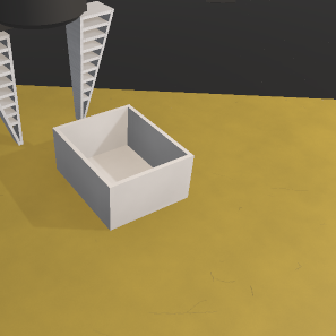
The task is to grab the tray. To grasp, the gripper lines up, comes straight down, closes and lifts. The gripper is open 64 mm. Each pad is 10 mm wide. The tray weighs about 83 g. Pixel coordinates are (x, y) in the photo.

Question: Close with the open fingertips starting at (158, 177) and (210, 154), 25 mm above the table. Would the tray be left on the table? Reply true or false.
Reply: false
